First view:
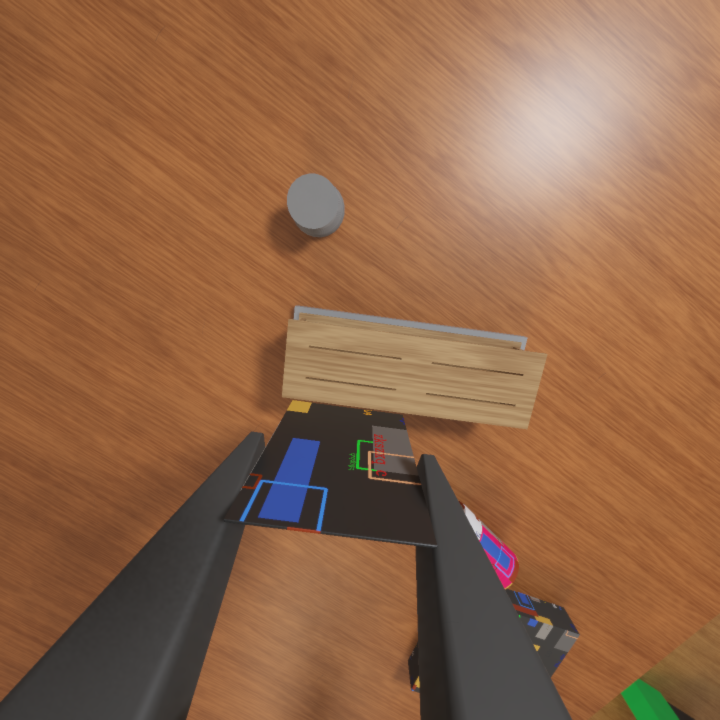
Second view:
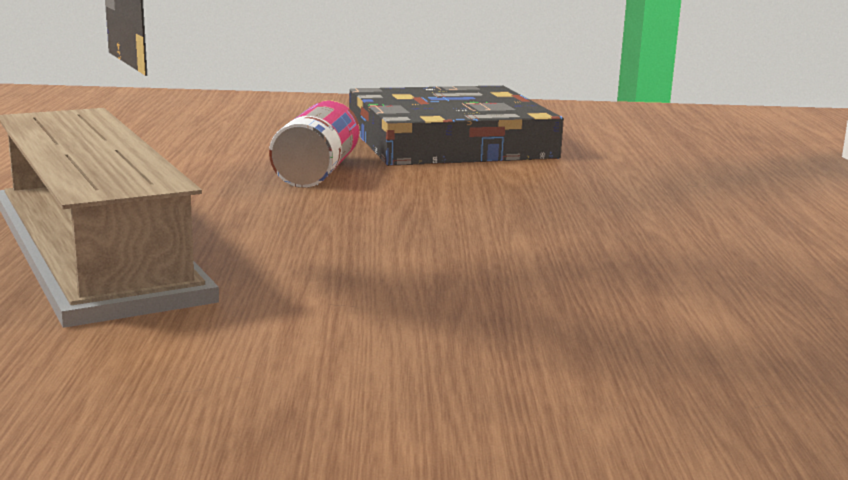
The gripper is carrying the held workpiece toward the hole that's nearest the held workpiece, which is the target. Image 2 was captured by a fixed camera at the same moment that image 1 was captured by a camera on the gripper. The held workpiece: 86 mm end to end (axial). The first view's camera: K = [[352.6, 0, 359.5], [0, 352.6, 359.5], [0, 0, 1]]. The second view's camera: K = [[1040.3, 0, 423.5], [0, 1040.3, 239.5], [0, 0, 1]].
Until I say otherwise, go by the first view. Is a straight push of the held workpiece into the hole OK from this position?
Yes. It's lined up and straight, so guide it straight in.
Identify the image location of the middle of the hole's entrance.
[351, 383]
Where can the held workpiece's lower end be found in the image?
[347, 408]
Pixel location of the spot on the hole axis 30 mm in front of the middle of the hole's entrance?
[348, 401]
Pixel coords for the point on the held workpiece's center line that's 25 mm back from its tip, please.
[344, 430]
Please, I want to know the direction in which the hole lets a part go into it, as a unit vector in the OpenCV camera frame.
[0.02, -0.24, 0.97]
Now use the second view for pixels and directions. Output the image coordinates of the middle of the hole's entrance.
[133, 166]
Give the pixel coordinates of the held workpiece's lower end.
[126, 63]
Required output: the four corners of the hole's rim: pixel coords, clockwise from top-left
[114, 150], [118, 150], [153, 183], [149, 183]
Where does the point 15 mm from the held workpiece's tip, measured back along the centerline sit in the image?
[124, 22]
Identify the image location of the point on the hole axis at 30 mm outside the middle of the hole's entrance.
[128, 87]
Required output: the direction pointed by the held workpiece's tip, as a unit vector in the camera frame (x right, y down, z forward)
[-0.03, 0.95, 0.32]
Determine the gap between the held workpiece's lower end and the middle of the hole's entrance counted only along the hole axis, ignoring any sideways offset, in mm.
39
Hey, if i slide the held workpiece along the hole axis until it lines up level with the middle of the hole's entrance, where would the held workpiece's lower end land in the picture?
[133, 166]
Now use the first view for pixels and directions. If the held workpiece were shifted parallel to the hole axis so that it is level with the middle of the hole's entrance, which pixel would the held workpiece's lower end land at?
[350, 383]
